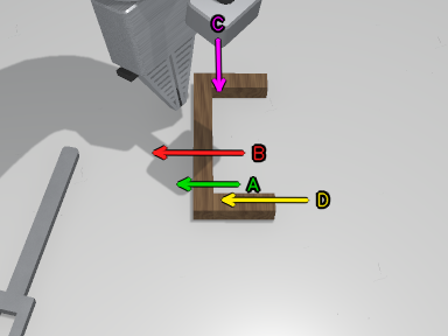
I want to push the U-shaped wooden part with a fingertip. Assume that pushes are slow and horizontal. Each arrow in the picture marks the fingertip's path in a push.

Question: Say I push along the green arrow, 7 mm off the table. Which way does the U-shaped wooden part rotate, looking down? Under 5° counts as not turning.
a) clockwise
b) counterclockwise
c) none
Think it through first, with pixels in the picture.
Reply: The push goes from (237, 184) to (179, 184).
In the picture, it goes mostly left.
The center of mass is at (218, 142).
The push's line passes below the center of mass.
Pushing left, below the center of mass, turns it clockwise.
Answer: a
